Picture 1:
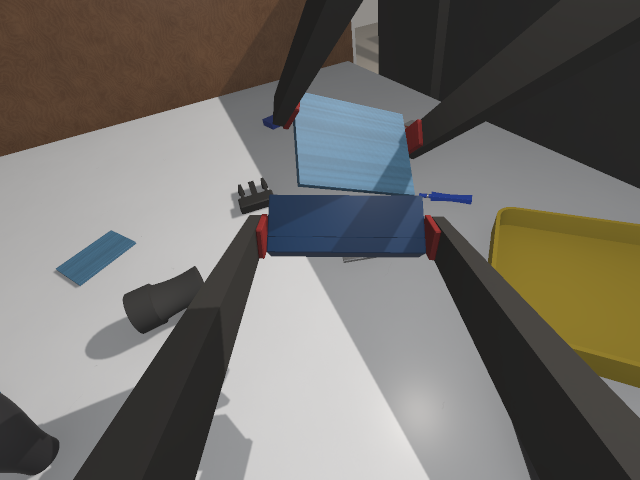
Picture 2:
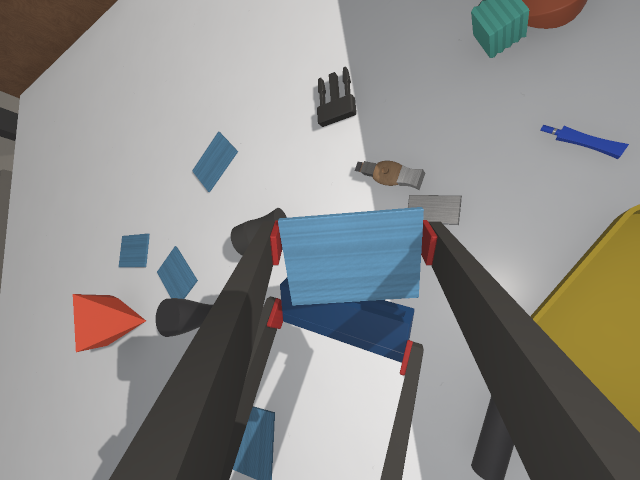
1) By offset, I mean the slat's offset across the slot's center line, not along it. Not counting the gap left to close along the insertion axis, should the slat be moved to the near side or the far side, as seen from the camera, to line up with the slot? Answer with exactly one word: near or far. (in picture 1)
far
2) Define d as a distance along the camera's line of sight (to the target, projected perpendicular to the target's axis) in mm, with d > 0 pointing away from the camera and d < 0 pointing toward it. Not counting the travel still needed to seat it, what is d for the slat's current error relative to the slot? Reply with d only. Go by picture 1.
-3
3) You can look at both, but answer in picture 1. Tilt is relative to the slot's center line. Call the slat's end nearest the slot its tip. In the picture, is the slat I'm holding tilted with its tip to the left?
No
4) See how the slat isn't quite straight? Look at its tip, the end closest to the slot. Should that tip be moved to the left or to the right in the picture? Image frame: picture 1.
Left
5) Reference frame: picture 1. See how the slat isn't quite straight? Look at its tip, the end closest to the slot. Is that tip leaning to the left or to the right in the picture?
Right
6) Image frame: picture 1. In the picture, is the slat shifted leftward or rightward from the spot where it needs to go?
It's shifted rightward.
